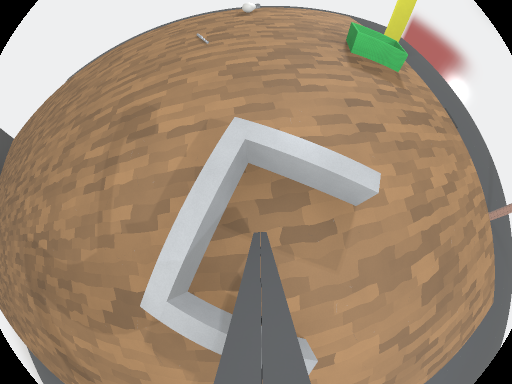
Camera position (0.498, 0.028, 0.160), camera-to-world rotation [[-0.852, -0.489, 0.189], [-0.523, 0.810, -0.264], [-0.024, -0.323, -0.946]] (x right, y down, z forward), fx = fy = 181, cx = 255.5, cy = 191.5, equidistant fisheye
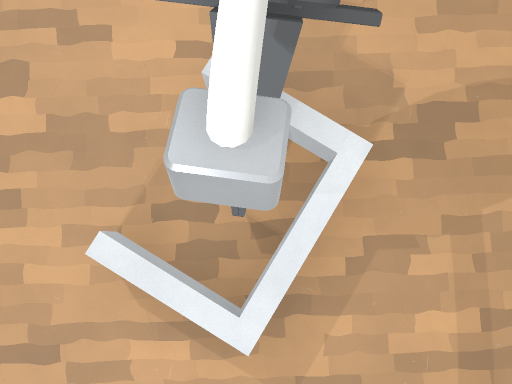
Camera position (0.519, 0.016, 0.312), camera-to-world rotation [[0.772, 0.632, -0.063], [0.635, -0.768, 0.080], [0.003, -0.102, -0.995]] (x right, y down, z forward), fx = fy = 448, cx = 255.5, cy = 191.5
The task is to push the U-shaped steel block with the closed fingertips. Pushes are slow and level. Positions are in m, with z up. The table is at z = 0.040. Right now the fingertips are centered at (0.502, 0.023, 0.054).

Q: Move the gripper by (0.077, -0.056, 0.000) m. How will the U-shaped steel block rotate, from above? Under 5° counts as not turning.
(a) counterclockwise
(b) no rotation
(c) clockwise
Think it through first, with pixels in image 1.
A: The push goes from (260, 240) to (213, 121).
In image 1, it goes mostly up.
The center of mass is at (244, 237).
The push's line passes right of the center of mass.
Pushing up, right of the center of mass, turns it counterclockwise.
Answer: a

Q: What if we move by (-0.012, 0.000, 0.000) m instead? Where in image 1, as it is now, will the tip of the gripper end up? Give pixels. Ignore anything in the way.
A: (278, 250)

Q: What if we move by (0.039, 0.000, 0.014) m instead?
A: (199, 199)

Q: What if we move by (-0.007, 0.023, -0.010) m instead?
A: (250, 277)

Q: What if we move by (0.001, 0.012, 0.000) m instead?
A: (248, 257)
